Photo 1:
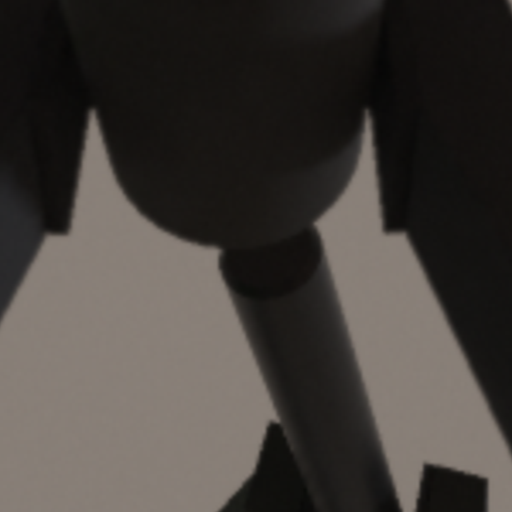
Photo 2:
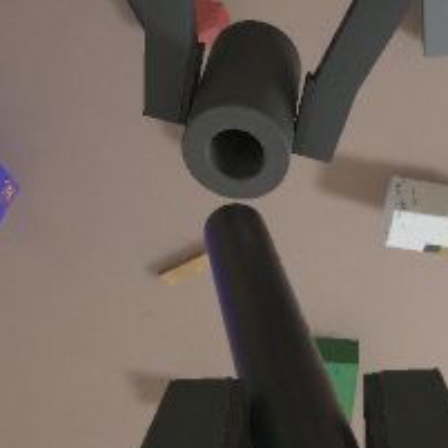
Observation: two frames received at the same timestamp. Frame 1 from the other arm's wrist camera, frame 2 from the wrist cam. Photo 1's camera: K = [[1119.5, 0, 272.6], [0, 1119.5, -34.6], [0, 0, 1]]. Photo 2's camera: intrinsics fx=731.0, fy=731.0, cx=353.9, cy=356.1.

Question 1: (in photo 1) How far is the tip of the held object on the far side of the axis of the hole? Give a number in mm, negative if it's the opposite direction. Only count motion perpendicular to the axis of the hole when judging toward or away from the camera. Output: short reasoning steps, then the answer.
Photo 1: tip at (268, 248), hole at (234, 126)
Photo 2: tip at (234, 231), hole at (236, 155)
Let g be the gap along the axis, d the offset away from photo 1's camera, and s the offset to the right in photo 1
s ≈ 2.9 mm
In photo 1 it looks 14.2 mm out along the axis: 0.44 g - 0.9 d + 0.03 s = 14.2
In photo 2 it looks 14.2 mm out along the axis: 0.54 g + 0.84 d + 0.01 s = 14.2
Solving: g = 28.8 mm, d = -1.6 mm
Answer: -1.6
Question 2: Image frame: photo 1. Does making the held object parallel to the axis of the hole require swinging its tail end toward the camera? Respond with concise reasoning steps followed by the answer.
Tip at (268, 248)
50 mm back along its center line: (342, 460)
If it were straight, that would be at (271, 364)
The difference has a component of 104.4 px toward the camera
At about 7.1 px/mm, that's 104.4 / 7.1 = 14.7 mm
Its tail end leans asin(14.7 / 50) = 17° that way, so its tip points away from the camera
Answer: no
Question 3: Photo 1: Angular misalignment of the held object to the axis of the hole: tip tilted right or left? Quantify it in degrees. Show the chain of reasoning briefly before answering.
Tip at (268, 248)
50 mm back along its center line: (342, 460)
If it were straight, that would be at (271, 364)
The difference has a component of 63.3 px right
At about 6.75 px/mm, that's 63.3 / 6.75 = 9.4 mm
Its tail end leans asin(9.4 / 50) = 11° that way, so its tip points left
Answer: left, 11°
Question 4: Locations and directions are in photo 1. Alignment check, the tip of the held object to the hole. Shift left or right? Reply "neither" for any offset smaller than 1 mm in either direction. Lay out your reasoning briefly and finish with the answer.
Tip at (268, 248), hole at (234, 126)
Gap along the axis ≈ 28.7 mm
Pushed straight in, it lands at (266, 140)
Its miss has a component of 30.6 px right
Scale that way ≈ 10.51 px/mm
Offset = 30.6 / 10.51 = 2.9 mm
Answer: left
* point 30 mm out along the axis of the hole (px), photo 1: (243, 240)
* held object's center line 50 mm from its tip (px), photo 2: (280, 370)
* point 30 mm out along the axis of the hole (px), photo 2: (217, 237)
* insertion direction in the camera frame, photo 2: [0.01, -0.73, 0.68]
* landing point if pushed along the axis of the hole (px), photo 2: (250, 152)
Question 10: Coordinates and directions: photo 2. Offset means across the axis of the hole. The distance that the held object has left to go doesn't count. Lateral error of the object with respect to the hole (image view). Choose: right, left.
Right
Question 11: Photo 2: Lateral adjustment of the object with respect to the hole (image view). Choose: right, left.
Left
